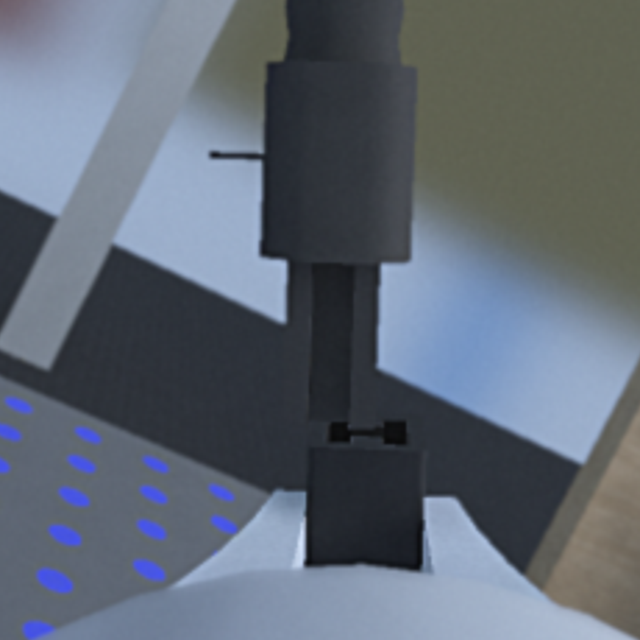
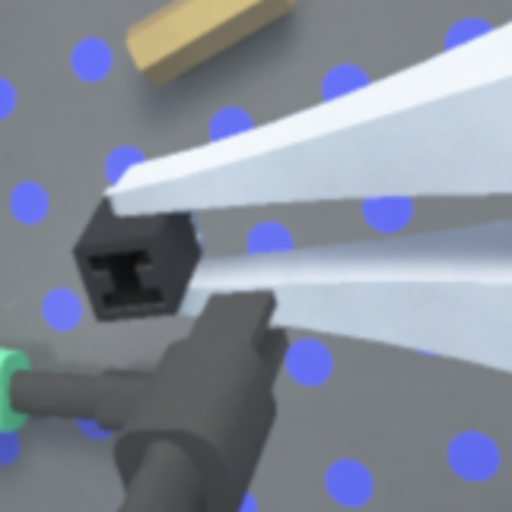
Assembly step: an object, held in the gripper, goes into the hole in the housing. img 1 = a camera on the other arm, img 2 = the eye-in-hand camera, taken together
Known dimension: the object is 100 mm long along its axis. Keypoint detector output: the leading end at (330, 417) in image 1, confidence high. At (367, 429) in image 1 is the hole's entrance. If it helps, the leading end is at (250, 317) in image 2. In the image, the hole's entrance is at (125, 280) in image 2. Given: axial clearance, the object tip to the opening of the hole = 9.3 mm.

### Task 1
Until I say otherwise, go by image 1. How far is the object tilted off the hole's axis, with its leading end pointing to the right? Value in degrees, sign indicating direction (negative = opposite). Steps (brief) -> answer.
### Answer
Leading end at (330, 417)
50 mm back along its center line: (344, 7)
If it were straight, that would be at (343, 4)
The difference has a component of 0.9 px to the right
At about 8.29 px/mm, that's 0.9 / 8.29 = 0.1 mm
Its rear end leans asin(0.1 / 50) = 0° that way
So: 0
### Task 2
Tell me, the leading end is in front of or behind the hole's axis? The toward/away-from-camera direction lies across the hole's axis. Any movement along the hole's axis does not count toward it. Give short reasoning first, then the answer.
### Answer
Image 1: leading end at (330, 417), hole at (367, 429)
Image 2: leading end at (250, 317), hole at (125, 280)
Let g be the gap along the axis, d the offset away from image 1's camera, and s the offset to the right in image 1
s ≈ -5.1 mm
In image 1 it looks 1.3 mm out along the axis: 0.95 g + 0.31 d + 0.01 s = 1.3
In image 2 it looks 21.5 mm across the axis (right is positive): -0.77 d - 0.64 s = 21.5
Solving: g = 9.2 mm, d = -23.7 mm
So: in front
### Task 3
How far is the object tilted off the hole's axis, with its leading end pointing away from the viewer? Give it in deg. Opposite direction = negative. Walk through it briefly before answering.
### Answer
If it were straight, the object would be seen about 72° from end-on
It's seen about 77° from end-on
Its rear end leans 77 - 72 = 5° away from the viewer, so its leading end points toward the viewer
So: -5
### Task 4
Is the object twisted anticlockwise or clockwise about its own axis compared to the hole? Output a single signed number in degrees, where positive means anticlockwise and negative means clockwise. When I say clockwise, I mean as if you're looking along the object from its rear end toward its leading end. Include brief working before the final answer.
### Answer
Across its leading end, its midline runs from (286, 415) to (373, 418)
Matched to the hole, that would run from (286, 415) to (373, 419)
So it's rolled about 0°
So: 0
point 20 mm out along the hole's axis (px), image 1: (372, 293)
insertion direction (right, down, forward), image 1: [-0.03, 1.00, 0.09]
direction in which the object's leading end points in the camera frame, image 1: [-0.04, 1.00, 0.00]
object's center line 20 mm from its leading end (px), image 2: (218, 387)
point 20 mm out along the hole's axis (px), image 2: (95, 342)
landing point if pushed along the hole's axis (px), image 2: (259, 288)
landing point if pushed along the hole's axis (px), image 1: (327, 490)
